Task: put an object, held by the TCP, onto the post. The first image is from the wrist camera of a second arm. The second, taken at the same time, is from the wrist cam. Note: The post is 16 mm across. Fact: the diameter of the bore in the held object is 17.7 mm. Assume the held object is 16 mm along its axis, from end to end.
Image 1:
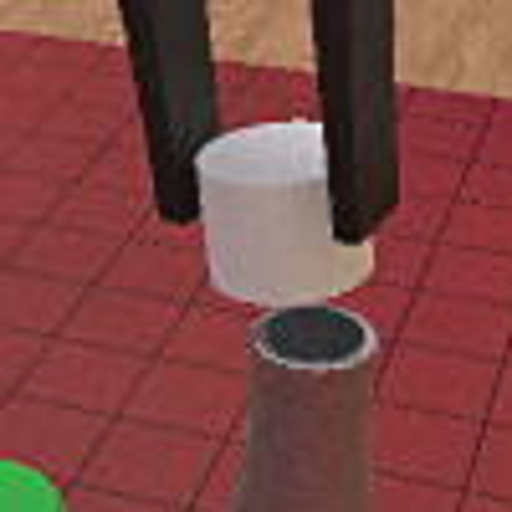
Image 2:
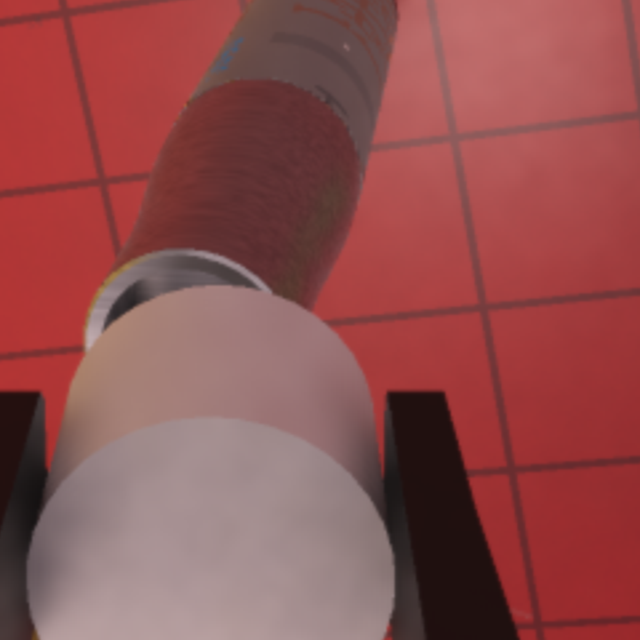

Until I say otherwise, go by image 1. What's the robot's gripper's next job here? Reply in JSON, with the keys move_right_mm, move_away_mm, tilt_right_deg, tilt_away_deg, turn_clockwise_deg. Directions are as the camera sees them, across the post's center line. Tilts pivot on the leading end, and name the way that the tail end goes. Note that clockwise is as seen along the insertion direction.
{"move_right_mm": 3.2, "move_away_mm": -2.2, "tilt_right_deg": 8, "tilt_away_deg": -4, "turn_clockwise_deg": 0}
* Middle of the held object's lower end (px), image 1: (291, 269)
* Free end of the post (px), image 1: (313, 333)
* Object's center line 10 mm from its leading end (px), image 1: (284, 197)
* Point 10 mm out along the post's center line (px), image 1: (317, 265)
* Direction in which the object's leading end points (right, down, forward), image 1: [0.14, 0.91, 0.39]
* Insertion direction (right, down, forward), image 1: [0.01, 0.88, 0.47]
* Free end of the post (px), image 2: (188, 352)
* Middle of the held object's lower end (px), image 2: (219, 425)
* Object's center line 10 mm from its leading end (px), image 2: (214, 517)
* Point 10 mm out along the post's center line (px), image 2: (157, 428)
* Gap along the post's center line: 8 mm
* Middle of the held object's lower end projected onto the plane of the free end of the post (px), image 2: (240, 364)
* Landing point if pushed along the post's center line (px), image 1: (289, 323)
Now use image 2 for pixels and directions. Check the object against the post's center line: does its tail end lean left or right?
Right
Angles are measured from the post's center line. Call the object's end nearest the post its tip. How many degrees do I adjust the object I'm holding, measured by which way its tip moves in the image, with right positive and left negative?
8°
